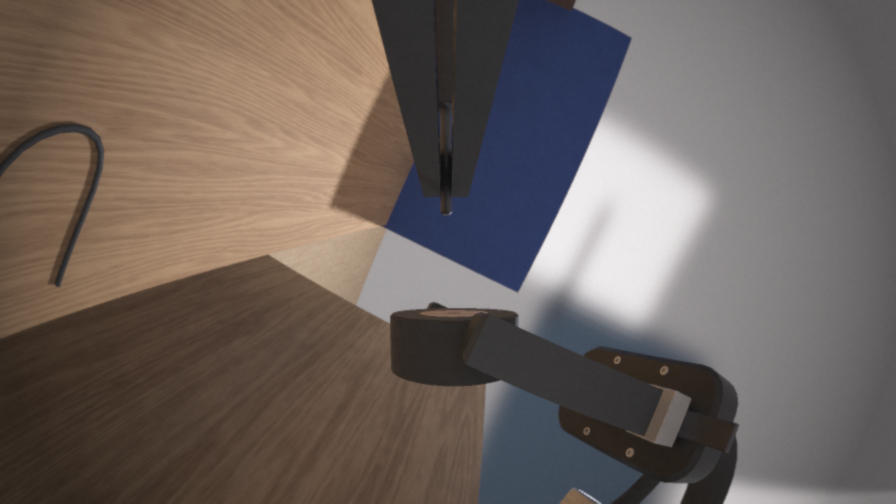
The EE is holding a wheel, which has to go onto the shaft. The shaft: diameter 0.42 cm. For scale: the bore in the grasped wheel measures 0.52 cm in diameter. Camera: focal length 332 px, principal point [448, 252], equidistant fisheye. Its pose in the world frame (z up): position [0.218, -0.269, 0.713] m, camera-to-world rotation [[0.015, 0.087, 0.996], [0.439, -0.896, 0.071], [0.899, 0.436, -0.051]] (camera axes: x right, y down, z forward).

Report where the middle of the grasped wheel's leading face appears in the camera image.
[454, 313]
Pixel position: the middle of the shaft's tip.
[445, 214]
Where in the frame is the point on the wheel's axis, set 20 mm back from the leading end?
[454, 366]
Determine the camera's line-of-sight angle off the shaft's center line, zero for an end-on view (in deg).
79°
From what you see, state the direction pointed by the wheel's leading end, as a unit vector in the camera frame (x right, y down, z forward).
[0.00, -1.00, 0.09]
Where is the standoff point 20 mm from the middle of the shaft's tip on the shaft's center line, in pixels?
[446, 269]
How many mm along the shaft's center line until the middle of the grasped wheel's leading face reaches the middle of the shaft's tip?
36 mm
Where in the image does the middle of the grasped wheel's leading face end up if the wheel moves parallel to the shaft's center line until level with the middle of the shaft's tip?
[453, 215]
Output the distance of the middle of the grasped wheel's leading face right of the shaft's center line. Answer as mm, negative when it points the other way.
3
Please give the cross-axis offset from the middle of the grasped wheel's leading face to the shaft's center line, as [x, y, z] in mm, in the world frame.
[-1.1, -1.3, -2.6]
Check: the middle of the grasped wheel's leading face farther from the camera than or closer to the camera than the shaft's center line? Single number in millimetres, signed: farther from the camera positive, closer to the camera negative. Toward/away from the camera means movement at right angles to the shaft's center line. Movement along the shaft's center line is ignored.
1
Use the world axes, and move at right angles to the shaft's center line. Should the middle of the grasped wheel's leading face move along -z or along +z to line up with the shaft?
-z
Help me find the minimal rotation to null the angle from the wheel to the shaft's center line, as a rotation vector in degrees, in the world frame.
[0, 0, 0]
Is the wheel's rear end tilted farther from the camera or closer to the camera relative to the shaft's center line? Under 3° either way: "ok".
ok
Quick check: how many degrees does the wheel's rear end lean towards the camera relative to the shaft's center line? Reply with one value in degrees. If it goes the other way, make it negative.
0
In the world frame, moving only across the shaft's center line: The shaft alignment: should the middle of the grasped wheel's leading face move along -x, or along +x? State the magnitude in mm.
-x, 1 mm
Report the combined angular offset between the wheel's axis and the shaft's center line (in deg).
0°
